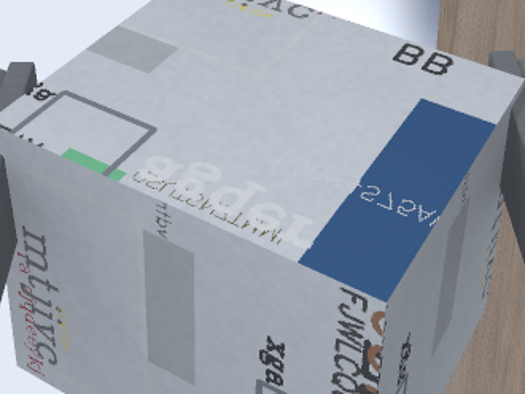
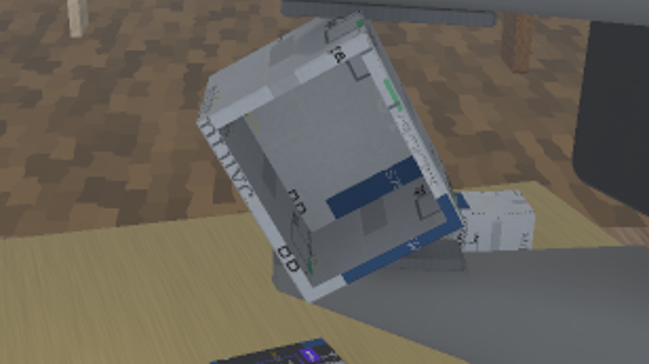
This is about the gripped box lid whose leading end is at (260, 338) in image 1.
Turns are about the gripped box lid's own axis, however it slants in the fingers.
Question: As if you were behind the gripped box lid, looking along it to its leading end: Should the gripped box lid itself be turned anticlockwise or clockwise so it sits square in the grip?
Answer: anticlockwise

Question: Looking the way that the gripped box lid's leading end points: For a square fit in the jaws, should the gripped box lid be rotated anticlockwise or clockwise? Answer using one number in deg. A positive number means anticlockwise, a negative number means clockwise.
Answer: 31

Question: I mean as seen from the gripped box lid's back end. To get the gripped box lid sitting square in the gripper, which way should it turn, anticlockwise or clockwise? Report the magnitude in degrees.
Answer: 31 degrees anticlockwise

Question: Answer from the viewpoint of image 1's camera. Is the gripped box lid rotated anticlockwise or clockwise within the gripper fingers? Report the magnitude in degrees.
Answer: 31 degrees clockwise
